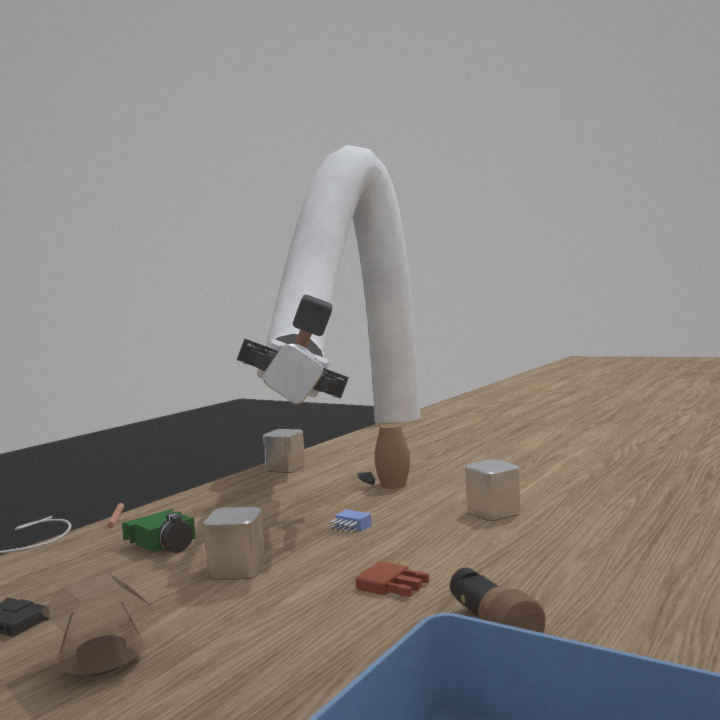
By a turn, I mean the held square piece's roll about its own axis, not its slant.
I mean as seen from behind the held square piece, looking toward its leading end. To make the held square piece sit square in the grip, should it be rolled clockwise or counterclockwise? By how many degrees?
Clockwise, 14°
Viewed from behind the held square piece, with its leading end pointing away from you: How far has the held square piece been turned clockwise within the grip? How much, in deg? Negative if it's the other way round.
-14
